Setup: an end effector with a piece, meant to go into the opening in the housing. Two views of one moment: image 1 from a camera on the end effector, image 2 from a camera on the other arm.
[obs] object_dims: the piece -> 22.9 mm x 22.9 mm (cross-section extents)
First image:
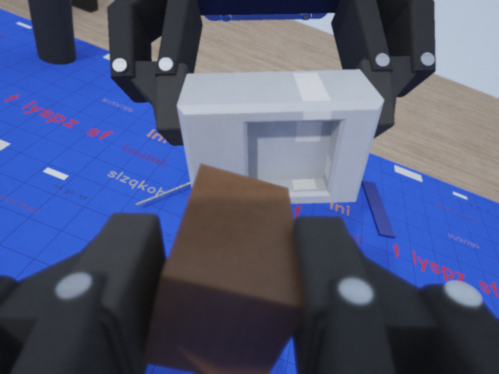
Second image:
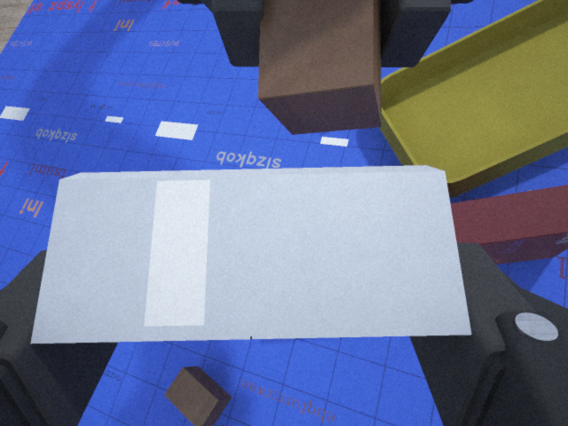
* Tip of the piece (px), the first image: (232, 211)
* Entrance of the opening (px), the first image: (291, 162)
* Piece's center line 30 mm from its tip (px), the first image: (222, 303)
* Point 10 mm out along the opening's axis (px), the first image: (295, 182)
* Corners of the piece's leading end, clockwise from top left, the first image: (200, 162), (288, 187), (260, 252), (182, 233)
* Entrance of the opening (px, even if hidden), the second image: (241, 204)
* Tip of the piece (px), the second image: (325, 114)
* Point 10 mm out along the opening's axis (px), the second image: (242, 160)
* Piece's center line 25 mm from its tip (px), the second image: (326, 10)
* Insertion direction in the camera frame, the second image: [0.02, 0.96, -0.29]
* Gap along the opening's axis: 20.9 mm
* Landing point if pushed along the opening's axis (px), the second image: (330, 203)
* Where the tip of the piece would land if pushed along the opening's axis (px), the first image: (233, 164)
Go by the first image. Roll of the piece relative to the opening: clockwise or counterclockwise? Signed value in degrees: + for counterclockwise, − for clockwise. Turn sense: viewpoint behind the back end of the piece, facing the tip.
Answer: -18
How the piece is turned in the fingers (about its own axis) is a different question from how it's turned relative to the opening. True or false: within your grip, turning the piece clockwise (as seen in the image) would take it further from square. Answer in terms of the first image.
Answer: True
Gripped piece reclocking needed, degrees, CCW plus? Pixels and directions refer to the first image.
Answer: +17°
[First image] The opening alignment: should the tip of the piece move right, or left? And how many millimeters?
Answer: Right, 18.3 mm
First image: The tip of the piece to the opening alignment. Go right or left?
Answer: Right
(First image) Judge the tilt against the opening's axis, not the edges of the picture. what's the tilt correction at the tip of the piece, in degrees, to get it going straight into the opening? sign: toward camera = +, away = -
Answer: +11°
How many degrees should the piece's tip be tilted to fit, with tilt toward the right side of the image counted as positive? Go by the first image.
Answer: -2°
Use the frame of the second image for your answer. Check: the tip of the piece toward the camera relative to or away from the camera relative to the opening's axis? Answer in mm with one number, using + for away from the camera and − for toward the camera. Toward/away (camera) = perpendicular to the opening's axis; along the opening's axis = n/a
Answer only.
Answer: 0.4
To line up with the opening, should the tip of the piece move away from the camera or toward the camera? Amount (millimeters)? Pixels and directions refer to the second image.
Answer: Toward, 0.4 mm
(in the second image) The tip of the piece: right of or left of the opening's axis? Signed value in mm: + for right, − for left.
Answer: 18.3
